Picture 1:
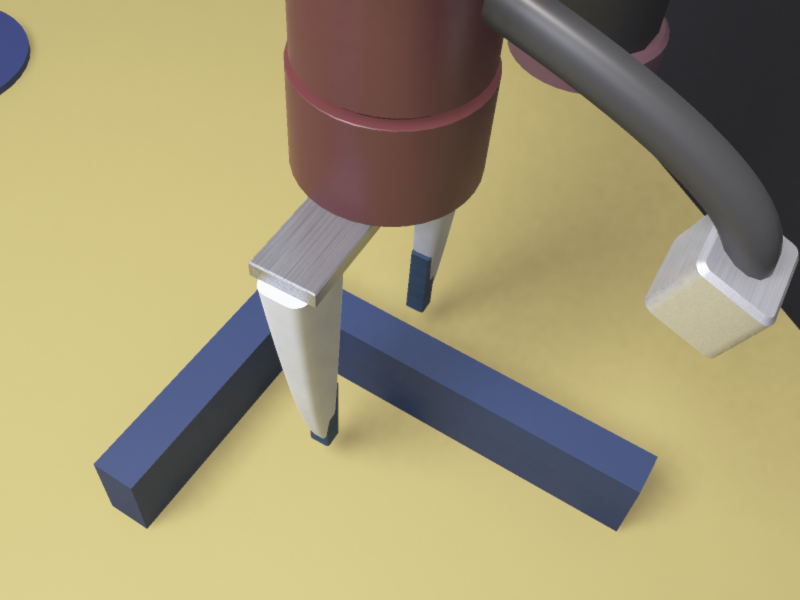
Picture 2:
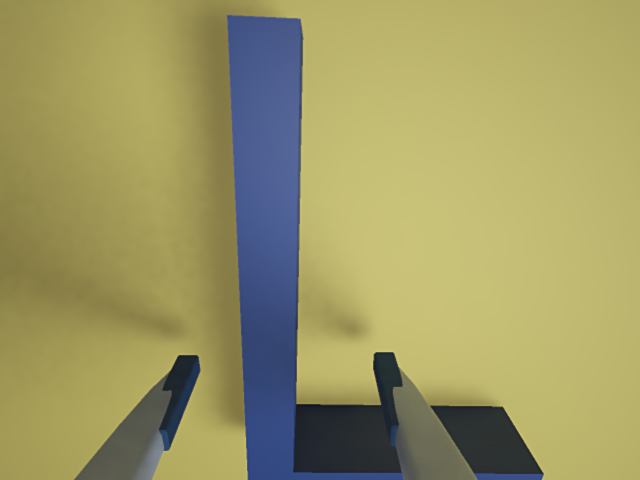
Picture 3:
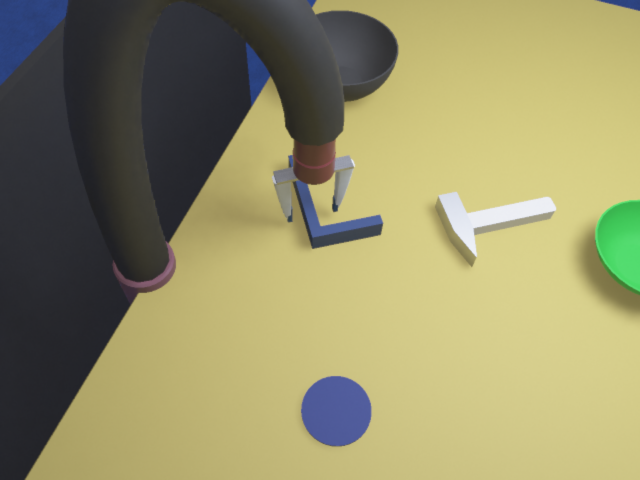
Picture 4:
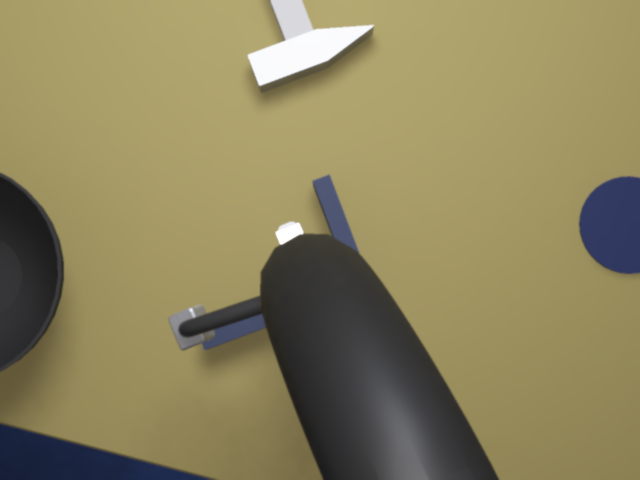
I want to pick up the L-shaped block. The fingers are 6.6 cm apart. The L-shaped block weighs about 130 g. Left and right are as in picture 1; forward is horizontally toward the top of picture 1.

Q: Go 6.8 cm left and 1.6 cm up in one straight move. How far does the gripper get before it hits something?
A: About 4.0 cm
